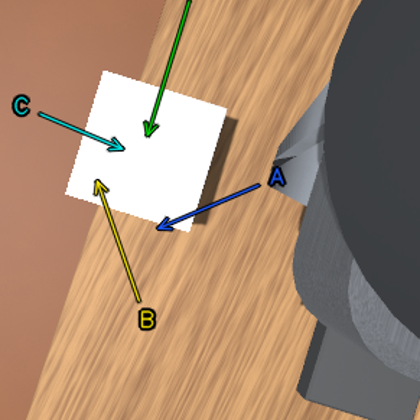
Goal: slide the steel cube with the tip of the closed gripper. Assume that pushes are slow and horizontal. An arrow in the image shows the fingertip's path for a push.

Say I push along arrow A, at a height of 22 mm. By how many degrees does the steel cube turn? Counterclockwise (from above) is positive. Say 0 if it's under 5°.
-29
